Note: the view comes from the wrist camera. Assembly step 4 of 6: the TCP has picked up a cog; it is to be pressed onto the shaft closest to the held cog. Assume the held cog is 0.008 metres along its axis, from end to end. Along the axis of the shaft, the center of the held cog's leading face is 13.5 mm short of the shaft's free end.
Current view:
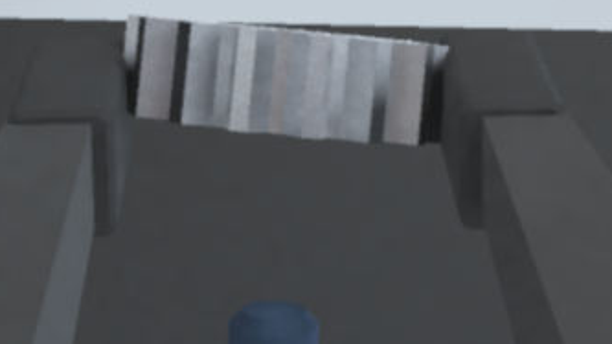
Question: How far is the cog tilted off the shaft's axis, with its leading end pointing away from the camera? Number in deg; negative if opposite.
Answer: -9.4

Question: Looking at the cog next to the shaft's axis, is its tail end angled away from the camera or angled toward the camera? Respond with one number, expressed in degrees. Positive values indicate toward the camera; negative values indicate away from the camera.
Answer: -9.4

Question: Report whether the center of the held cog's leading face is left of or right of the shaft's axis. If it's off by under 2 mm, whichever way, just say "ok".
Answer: ok

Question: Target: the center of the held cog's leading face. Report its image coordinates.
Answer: (279, 126)

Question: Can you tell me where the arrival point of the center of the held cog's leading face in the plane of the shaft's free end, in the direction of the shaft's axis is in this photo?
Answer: (274, 291)

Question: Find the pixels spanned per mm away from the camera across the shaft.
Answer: 3.8

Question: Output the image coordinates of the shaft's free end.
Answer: (273, 309)

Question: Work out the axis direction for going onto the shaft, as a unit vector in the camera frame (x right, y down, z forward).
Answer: [-0.03, 0.99, 0.12]

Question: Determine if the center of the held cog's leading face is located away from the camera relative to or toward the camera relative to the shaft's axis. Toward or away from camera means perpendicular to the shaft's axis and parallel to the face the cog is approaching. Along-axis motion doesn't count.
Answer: Away

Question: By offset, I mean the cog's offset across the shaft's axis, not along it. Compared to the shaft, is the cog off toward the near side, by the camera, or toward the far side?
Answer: Toward the far side, 5.0 mm.

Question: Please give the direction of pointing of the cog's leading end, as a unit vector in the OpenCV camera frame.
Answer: [-0.10, 0.99, -0.04]
